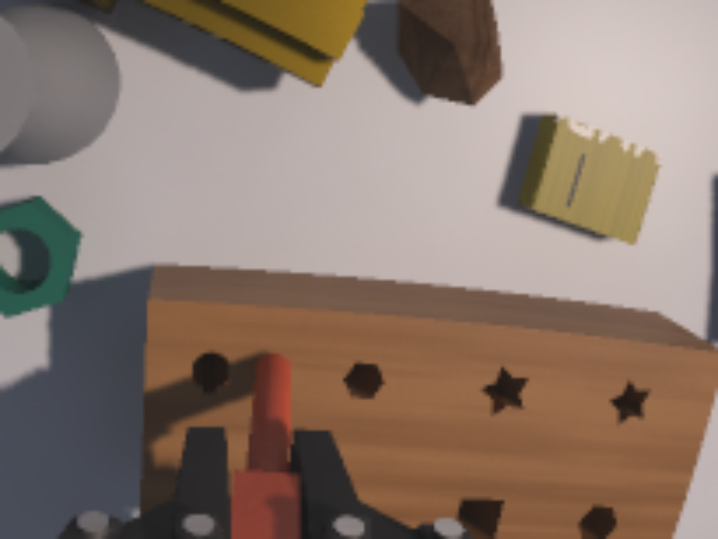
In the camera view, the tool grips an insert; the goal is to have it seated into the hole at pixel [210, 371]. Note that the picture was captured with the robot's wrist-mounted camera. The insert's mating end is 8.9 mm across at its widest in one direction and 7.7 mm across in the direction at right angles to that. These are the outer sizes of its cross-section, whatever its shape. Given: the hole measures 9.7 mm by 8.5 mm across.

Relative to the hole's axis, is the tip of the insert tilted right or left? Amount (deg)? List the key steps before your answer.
Tip at (273, 369)
50 mm back along its center line: (265, 500)
If it were straight, that would be at (301, 468)
The difference has a component of 40.5 px left
At about 6.04 px/mm, that's 40.5 / 6.04 = 6.7 mm
Its tail end leans asin(6.7 / 50) = 8° that way, so its tip points right
=> 8° right

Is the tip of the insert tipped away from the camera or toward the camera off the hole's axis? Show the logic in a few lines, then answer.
If it were straight, the insert would be seen about 20° from end-on
It's seen about 26° from end-on
Its tail end leans 26 - 20 = 6° away from the camera, so its tip points toward the camera
=> Toward

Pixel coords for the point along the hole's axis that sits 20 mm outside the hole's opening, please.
(213, 404)

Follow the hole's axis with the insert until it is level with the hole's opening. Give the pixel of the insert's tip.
(272, 366)

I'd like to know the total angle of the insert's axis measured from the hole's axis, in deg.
10
